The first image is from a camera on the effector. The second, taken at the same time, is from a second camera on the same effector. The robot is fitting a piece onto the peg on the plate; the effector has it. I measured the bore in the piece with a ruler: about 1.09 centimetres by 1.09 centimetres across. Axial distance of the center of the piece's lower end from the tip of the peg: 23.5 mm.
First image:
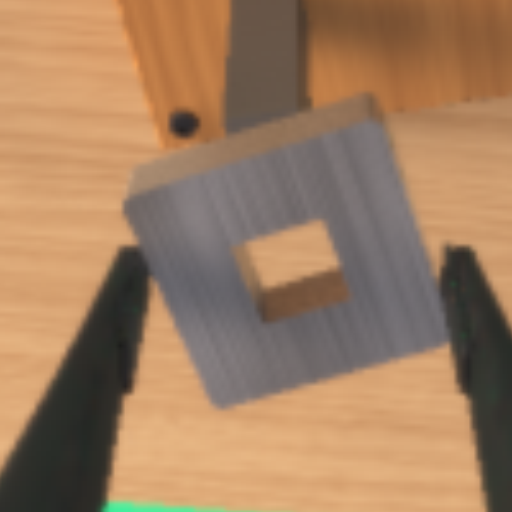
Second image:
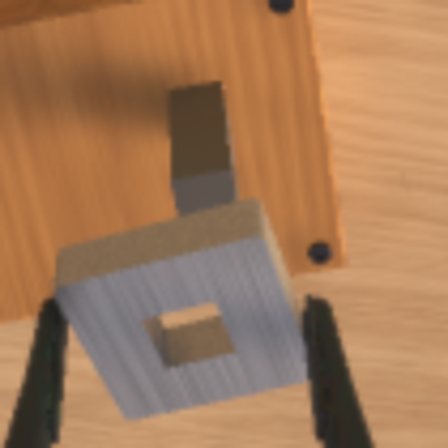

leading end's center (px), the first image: (292, 239)
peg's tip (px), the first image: (267, 145)
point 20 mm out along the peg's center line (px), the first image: (265, 239)
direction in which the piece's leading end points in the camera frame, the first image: [0.00, -0.50, 0.86]
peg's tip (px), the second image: (206, 202)
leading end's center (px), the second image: (188, 295)
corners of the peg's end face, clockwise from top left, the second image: (169, 180), (232, 169), (242, 223), (181, 234)
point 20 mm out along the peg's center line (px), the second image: (210, 266)
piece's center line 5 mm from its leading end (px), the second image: (188, 320)
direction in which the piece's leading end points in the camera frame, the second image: [0.00, -0.66, 0.75]
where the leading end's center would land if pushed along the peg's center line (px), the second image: (186, 218)
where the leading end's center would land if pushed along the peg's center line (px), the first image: (292, 126)

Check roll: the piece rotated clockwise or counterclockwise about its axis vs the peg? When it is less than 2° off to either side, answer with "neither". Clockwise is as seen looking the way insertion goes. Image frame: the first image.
counterclockwise

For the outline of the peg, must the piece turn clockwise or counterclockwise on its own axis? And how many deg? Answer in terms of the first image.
8.0° clockwise

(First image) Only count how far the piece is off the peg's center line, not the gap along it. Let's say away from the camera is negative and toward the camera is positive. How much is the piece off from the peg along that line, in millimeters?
+3.0 mm

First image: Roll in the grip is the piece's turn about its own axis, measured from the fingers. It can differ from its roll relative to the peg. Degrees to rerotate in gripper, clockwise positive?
+19.0°

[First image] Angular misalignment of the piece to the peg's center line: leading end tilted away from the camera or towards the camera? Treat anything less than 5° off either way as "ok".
away

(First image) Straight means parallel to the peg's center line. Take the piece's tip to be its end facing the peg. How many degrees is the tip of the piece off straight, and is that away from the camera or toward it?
11.2°, away from the camera

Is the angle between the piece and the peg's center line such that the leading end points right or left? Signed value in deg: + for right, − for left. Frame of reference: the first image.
0.3
